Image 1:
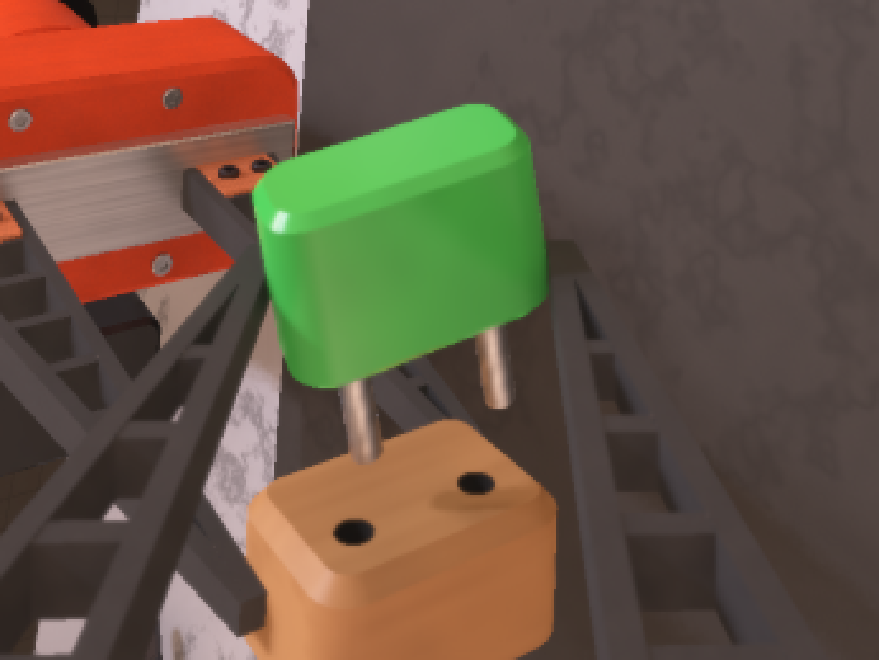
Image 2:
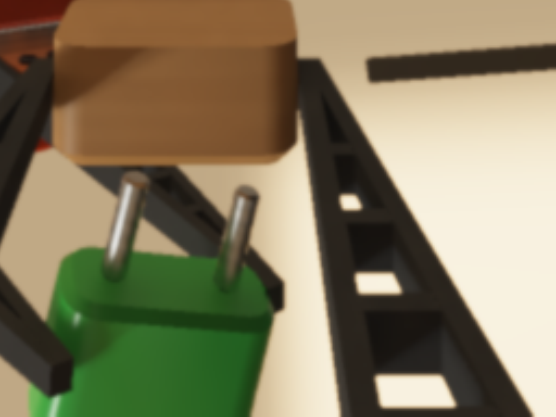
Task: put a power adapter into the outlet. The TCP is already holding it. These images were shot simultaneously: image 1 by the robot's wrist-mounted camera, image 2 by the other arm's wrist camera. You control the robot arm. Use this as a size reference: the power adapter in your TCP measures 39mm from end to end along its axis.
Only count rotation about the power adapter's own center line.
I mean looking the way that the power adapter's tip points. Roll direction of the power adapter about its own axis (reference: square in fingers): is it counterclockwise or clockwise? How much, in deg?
21° counterclockwise

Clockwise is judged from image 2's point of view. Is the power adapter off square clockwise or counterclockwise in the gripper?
Clockwise

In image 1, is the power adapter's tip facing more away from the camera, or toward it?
Away
